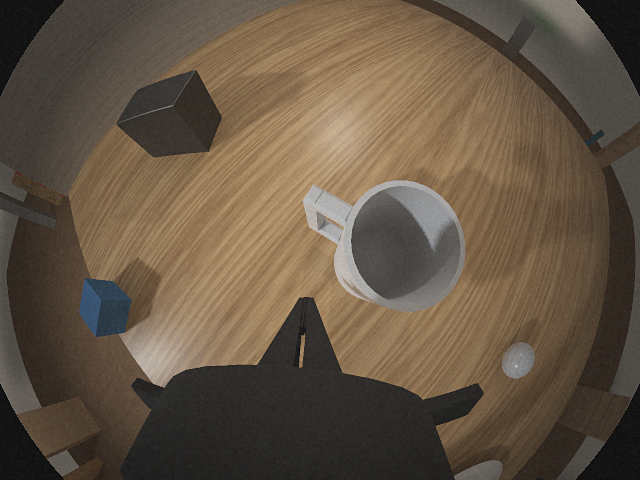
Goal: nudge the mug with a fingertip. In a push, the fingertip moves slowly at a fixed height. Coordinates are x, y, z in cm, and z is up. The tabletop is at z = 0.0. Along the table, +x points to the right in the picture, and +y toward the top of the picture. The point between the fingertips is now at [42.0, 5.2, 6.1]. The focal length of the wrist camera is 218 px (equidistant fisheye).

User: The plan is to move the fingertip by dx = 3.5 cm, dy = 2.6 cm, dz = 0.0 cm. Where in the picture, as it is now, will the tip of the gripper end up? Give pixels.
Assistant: [363, 257]

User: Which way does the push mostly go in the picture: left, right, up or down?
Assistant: right

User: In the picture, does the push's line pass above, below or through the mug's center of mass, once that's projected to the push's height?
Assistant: Through it

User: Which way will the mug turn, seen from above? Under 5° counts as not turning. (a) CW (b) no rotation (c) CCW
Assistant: b
